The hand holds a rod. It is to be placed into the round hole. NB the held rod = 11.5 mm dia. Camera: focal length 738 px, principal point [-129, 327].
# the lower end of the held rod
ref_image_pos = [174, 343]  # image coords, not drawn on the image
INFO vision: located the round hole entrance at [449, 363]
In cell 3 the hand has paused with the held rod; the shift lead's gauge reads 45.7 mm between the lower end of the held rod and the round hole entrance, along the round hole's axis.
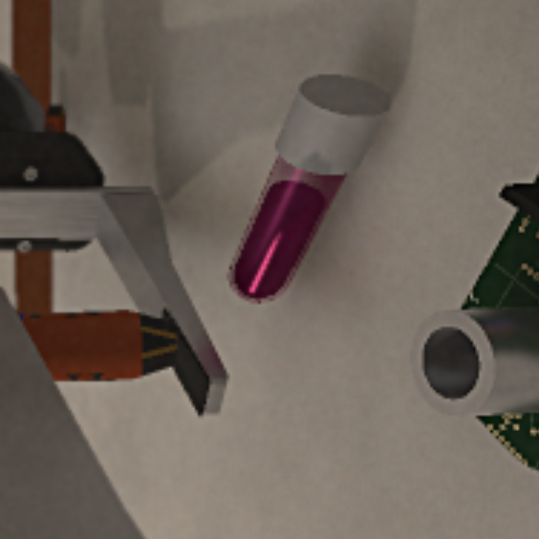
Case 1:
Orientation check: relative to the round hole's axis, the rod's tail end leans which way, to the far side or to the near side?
far side

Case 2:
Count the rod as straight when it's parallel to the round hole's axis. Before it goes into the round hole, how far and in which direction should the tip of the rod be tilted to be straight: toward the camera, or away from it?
17.1° away from the camera

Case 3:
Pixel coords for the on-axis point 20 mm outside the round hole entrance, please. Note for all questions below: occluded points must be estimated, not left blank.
[327, 368]

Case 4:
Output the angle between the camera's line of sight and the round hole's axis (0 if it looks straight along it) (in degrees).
51.8

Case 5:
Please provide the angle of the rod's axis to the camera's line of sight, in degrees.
84.5

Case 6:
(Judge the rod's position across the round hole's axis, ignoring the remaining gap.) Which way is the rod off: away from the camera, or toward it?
toward

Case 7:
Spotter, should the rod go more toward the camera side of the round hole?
No

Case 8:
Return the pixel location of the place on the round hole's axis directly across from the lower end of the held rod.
[170, 375]

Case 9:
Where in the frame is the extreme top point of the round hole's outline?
[446, 326]

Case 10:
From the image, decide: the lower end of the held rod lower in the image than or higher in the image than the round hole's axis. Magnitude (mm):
5.0 mm higher

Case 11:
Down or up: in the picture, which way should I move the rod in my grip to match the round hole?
down

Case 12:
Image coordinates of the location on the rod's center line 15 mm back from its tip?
[77, 346]

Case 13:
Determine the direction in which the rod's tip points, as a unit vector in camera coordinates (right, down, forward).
[0.96, -0.04, -0.29]

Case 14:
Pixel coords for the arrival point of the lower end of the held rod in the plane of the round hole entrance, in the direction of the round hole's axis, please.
[457, 331]

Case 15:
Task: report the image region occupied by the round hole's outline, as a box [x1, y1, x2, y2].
[422, 326, 479, 399]
